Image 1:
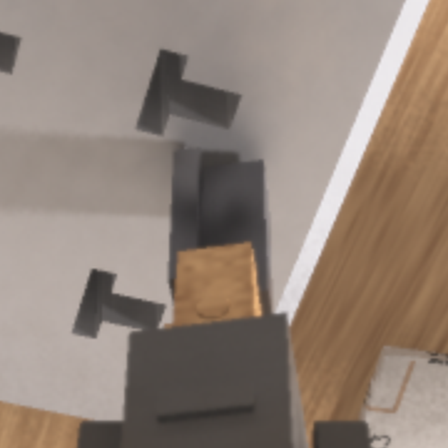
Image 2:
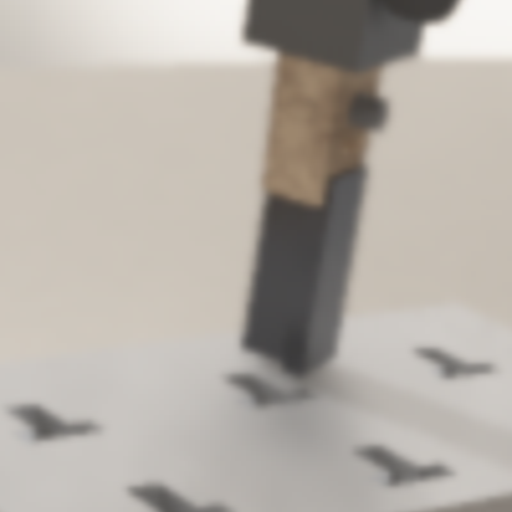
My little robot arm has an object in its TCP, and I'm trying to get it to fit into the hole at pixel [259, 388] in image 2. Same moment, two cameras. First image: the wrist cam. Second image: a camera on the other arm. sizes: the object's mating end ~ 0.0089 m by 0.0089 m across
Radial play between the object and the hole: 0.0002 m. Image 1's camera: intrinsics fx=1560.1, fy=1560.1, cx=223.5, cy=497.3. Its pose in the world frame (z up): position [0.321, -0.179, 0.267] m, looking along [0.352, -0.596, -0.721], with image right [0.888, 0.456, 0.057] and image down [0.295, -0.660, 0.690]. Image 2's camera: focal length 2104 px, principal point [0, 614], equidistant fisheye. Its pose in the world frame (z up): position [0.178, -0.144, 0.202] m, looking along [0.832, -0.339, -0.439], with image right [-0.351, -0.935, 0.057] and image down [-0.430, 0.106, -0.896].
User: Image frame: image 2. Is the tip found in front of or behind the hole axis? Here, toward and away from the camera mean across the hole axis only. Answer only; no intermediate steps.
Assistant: Behind
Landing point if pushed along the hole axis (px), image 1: [223, 175]
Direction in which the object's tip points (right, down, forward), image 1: [0.00, -0.70, 0.72]
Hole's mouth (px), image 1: [191, 101]
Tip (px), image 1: [223, 179]
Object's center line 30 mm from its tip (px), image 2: [325, 93]

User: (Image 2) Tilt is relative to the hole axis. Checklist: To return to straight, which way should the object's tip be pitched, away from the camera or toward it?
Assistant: The tip should be pitched 2° toward the camera.
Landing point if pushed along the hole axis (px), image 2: [282, 364]

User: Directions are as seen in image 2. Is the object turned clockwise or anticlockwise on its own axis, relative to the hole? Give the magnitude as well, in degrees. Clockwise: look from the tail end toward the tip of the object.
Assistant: Anticlockwise, 27°

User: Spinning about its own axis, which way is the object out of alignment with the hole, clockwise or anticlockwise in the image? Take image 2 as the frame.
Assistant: It's out anticlockwise.
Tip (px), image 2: [282, 357]
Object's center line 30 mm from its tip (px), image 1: [223, 364]

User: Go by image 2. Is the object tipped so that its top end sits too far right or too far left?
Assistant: right

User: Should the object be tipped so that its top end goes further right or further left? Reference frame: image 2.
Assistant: left
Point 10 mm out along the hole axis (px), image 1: [196, 154]
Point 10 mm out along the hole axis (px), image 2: [268, 298]

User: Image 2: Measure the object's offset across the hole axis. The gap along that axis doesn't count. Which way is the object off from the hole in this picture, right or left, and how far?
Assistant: Right, 2 mm

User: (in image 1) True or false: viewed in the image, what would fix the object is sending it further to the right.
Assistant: False

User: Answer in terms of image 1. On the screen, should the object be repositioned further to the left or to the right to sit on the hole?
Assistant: It should be repositioned further to the left.
